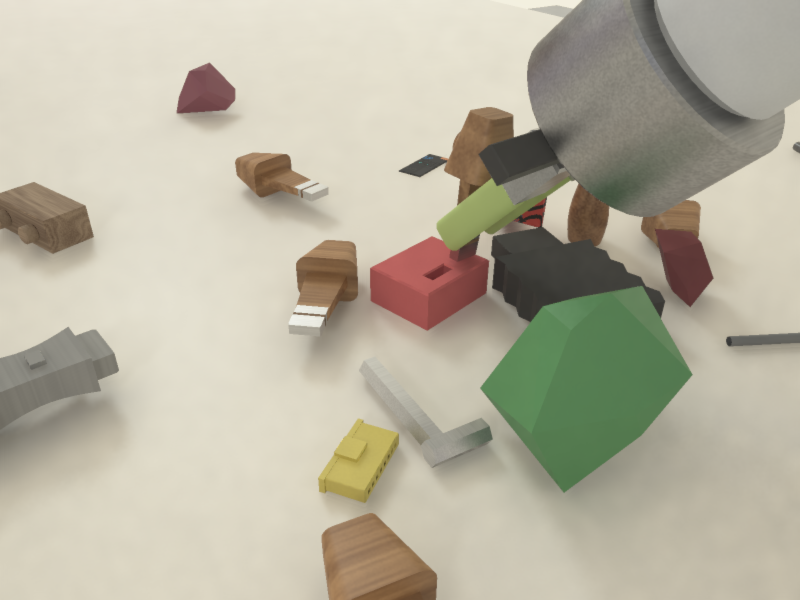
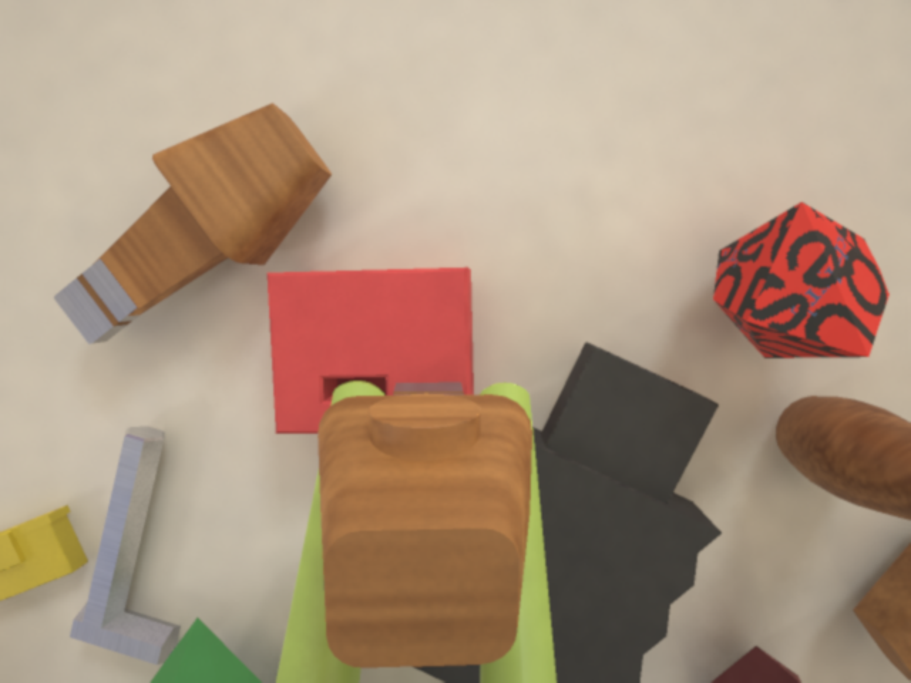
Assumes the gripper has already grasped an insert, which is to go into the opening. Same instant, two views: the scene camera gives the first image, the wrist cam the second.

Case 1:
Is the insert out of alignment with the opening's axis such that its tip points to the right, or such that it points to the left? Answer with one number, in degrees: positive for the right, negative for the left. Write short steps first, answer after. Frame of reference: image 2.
Tip at [428, 393]
50 mm back along its center line: [424, 521]
If it were straight, that would be at [372, 487]
The difference has a component of 51.4 px to the right
At about 9.47 px/mm, that's 51.4 / 9.47 = 5.4 mm
Its back end leans asin(5.4 / 50) = 6° that way, so its tip points to the left
So: -6
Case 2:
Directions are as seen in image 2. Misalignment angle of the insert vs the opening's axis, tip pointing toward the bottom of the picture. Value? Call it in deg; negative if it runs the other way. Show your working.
Tip at [428, 393]
50 mm back along its center line: [424, 521]
If it were straight, that would be at [372, 487]
The difference has a component of 34.0 px toward the bottom of the picture
At about 9.24 px/mm, that's 34.0 / 9.24 = 3.7 mm
Its back end leans asin(3.7 / 50) = 4° that way, so its tip points toward the top of the picture
So: -4
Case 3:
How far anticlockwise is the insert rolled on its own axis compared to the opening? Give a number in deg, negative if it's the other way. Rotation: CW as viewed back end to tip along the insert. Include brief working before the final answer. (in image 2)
Across its tip, its midline runs from [398, 393] to [459, 392]
Matched to the opening, that would run from [398, 394] to [459, 392]
So it's rolled about 2° clockwise
So: -2
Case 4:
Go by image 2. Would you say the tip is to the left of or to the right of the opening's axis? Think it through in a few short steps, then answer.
Tip at [428, 393], opening at [353, 389]
Gap along the axis ≈ 1.3 mm
Pushed straight in, it lands at [429, 391]
Its miss has a component of 75.6 px to the right
Scale that way ≈ 4.96 px/mm
Offset = 75.6 / 4.96 = 15.2 mm
So: Right
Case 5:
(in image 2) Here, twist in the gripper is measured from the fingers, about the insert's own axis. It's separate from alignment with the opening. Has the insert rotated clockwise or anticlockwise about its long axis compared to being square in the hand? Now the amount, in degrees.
0°
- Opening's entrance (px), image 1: [438, 271]
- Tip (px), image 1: [462, 256]
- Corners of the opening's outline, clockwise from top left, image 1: [423, 275], [443, 264], [452, 267], [432, 279]
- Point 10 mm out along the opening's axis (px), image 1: [439, 250]
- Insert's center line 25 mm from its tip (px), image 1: [473, 203]
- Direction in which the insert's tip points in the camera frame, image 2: [-0.05, -0.16, 0.99]
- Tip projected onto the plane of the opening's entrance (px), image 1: [462, 259]
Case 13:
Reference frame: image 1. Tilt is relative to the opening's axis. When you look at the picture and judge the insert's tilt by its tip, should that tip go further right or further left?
The tip should go further right.
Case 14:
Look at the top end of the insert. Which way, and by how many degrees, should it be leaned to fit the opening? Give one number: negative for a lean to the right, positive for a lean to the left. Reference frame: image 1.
+7°
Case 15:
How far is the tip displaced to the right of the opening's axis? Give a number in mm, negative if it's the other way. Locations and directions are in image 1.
9.9
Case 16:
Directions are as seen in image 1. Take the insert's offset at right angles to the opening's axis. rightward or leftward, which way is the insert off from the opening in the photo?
rightward
